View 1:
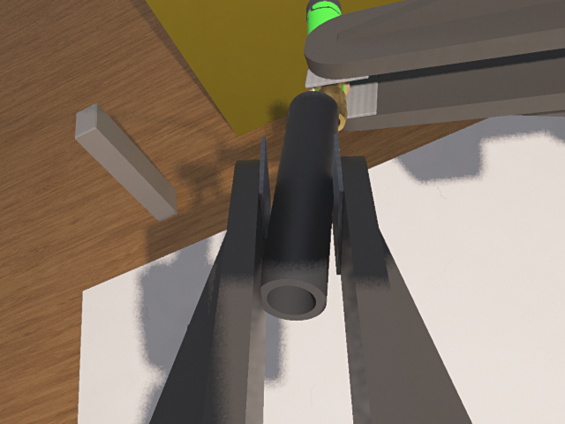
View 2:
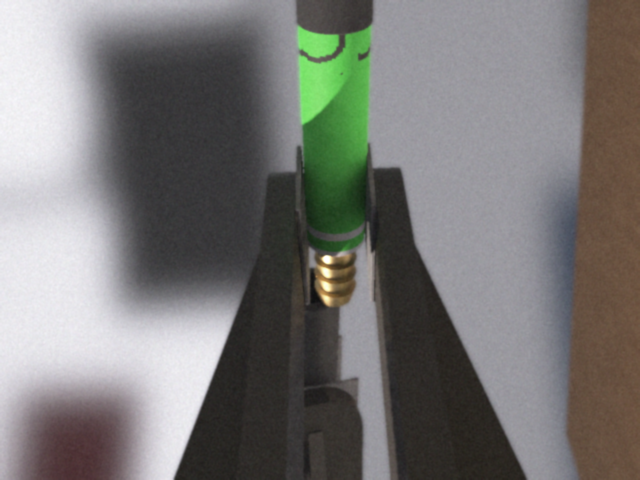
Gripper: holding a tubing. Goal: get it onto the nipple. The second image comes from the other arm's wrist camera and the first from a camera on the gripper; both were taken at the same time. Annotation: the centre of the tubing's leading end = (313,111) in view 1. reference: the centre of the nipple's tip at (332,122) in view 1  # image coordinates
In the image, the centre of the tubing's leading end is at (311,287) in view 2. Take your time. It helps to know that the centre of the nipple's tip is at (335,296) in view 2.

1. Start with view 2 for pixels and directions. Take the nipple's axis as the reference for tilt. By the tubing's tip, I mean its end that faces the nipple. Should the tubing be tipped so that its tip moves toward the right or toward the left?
Its tip should move toward the left.

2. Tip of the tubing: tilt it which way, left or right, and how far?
2° to the left

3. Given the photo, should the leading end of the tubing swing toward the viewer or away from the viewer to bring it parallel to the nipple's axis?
Away

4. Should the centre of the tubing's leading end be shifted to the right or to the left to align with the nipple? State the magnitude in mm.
4.3 mm right

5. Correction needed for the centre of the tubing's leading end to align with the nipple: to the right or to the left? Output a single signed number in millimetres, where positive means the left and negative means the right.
-4.3

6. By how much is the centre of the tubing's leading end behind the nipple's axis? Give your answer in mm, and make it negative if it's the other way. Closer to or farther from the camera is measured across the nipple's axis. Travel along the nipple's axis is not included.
3.0

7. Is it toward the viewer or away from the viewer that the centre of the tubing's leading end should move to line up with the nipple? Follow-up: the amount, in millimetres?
3.0 mm toward
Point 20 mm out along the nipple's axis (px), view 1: (336,185)
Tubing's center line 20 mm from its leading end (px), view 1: (306,173)
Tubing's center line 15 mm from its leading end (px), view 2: (311,339)
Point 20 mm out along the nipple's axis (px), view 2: (335,371)
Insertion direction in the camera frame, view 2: [-0.02, -0.79, -0.61]
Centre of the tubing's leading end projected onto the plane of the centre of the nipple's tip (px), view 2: (311,285)
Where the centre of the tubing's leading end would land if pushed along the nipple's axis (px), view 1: (313,109)
